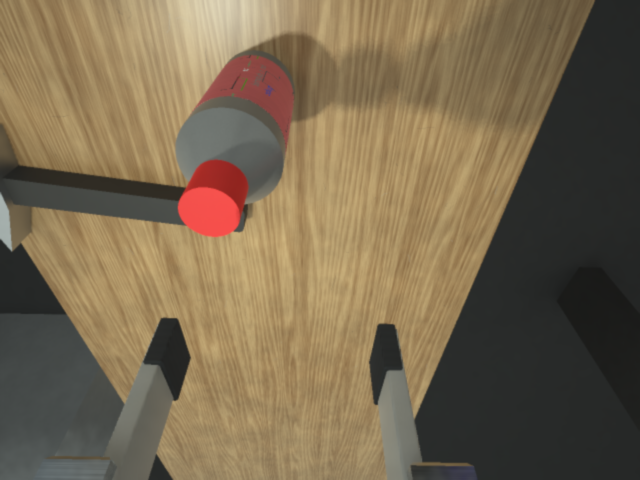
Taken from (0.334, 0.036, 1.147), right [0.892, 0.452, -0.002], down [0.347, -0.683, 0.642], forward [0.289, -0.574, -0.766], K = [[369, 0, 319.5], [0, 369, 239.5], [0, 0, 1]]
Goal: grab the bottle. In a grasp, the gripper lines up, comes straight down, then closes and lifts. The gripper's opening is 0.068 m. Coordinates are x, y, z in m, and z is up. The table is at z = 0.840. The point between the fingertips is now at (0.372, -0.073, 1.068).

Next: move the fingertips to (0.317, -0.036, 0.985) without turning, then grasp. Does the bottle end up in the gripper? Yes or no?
No

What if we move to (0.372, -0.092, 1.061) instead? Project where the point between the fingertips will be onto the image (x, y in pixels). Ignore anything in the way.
(263, 350)

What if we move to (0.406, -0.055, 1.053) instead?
(381, 306)
